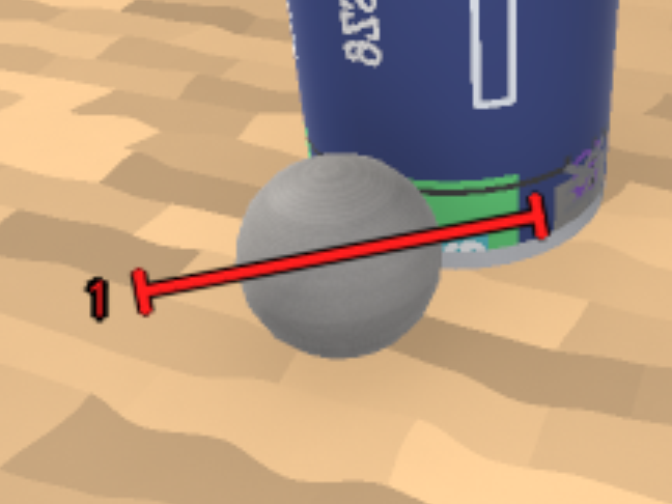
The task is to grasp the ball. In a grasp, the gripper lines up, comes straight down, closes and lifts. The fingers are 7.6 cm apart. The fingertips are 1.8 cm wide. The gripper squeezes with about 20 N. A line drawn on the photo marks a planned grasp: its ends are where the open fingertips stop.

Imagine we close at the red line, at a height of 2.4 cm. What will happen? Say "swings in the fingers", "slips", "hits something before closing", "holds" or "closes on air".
holds
